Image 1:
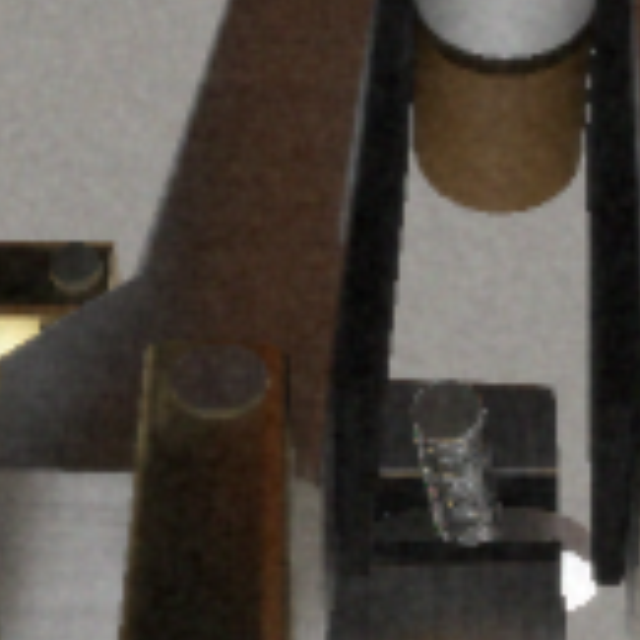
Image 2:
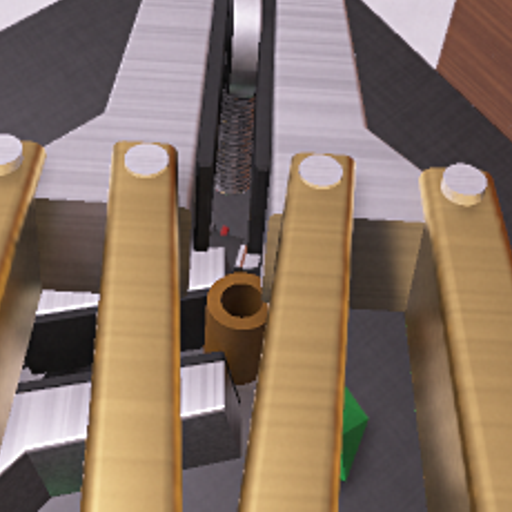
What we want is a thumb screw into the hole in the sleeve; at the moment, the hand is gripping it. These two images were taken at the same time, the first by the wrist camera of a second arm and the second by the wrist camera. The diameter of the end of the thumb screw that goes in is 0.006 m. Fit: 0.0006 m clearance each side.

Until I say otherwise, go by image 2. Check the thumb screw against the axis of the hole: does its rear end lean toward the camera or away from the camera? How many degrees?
6° away
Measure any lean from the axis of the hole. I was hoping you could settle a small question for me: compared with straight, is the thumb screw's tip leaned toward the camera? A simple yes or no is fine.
Yes
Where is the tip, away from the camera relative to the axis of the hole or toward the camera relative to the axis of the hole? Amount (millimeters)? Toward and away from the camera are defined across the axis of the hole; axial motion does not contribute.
3.4 mm toward
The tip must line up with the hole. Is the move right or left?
right
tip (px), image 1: [447, 410]
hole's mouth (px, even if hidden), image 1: [498, 145]
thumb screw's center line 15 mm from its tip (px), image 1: [465, 500]
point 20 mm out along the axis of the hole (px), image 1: [491, 304]
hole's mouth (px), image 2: [241, 300]
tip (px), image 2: [231, 183]
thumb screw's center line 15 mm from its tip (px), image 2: [237, 99]
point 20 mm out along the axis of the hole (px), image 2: [248, 216]
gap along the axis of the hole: 30.1 mm
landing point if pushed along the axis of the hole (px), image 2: [221, 315]
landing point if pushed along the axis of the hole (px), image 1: [450, 181]
